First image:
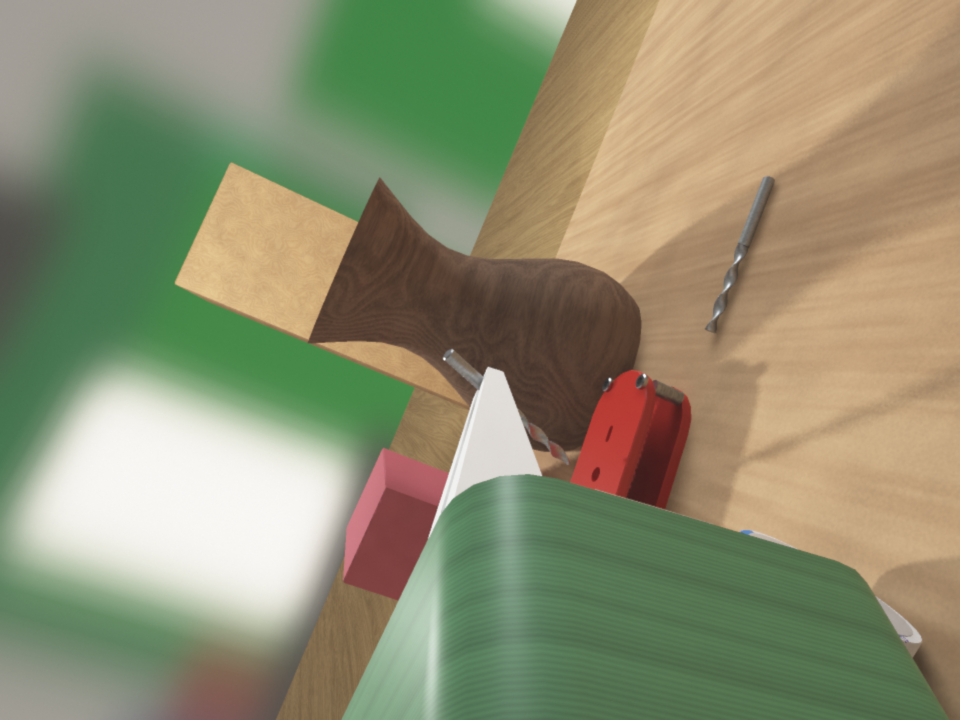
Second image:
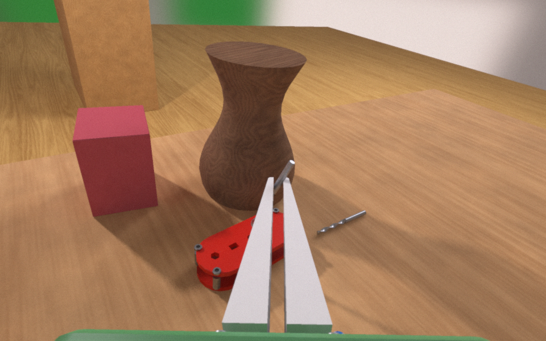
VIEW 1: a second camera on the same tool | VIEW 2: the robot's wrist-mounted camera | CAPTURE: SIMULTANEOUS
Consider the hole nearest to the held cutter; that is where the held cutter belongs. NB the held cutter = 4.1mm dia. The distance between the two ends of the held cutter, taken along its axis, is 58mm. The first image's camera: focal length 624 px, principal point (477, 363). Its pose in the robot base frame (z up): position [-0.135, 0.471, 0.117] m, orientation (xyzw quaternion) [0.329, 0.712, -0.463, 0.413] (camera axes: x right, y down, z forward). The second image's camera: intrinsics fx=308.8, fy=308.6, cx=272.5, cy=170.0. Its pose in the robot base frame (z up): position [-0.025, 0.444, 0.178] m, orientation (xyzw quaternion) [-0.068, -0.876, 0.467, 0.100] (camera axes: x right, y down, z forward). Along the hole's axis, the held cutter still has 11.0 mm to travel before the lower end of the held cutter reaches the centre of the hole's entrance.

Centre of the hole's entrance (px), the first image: (595, 474)
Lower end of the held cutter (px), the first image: (567, 461)
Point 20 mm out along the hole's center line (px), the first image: (544, 453)
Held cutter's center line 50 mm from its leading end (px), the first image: (465, 369)
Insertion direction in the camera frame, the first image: [0.89, 0.39, 0.23]
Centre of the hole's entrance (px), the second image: (251, 237)
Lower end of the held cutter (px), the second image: (252, 224)
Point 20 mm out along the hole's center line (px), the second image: (253, 216)
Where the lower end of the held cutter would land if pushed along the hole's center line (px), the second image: (251, 236)
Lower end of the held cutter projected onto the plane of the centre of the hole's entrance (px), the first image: (595, 472)

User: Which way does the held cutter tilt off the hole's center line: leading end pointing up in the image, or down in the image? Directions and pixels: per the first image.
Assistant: Down

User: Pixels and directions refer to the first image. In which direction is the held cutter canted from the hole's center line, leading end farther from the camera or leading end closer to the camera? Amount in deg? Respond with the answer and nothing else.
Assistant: Farther, 12°

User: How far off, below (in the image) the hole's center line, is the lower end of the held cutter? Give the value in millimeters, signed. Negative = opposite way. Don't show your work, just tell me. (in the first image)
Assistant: 0

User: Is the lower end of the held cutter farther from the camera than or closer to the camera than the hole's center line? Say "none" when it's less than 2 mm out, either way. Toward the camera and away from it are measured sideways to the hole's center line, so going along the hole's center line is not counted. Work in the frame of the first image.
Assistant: none

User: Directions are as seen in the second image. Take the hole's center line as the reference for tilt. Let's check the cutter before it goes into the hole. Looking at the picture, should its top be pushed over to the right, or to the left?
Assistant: Left

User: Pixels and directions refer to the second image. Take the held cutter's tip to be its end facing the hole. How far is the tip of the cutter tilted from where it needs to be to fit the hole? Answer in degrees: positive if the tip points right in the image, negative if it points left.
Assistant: -20°
